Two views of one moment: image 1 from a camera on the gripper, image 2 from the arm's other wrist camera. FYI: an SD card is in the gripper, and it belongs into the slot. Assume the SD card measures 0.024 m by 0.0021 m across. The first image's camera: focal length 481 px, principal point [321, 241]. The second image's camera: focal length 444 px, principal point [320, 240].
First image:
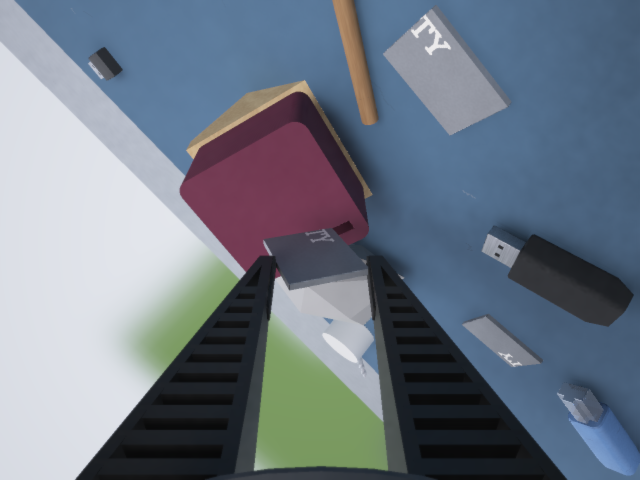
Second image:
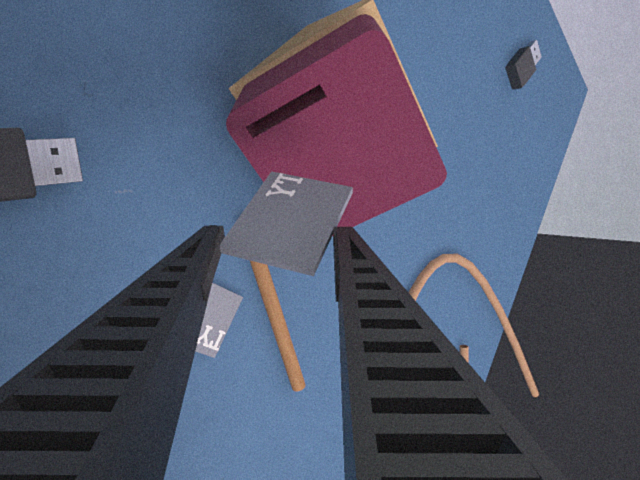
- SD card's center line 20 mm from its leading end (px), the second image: [284, 228]
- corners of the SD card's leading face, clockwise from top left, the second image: [271, 171], [352, 186], [352, 192], [272, 177]

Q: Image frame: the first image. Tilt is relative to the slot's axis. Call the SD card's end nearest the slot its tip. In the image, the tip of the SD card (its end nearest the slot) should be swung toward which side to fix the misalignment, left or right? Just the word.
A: right
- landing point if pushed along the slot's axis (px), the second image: [312, 155]

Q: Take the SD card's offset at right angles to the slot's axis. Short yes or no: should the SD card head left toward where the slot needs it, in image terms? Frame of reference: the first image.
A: No

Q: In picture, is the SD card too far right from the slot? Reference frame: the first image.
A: No
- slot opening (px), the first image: [322, 238]

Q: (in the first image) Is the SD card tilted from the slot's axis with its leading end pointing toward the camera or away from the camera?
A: away

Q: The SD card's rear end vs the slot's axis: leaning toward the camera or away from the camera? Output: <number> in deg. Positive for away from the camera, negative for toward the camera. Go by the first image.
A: -12
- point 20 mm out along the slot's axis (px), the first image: [322, 271]
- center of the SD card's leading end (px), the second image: [311, 181]
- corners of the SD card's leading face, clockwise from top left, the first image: [263, 238], [331, 227], [331, 233], [263, 244]

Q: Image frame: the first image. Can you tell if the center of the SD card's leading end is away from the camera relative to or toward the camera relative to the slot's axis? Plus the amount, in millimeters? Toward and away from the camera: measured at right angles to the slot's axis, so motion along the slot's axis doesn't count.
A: 13 mm toward

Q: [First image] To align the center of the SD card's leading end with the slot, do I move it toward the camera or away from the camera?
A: away

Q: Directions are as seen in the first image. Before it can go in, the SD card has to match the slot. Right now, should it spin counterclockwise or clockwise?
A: counterclockwise
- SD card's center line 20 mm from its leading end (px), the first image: [316, 261]
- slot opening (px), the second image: [285, 112]
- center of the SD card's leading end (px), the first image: [298, 235]
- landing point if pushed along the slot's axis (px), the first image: [300, 208]
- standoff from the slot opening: 18 mm
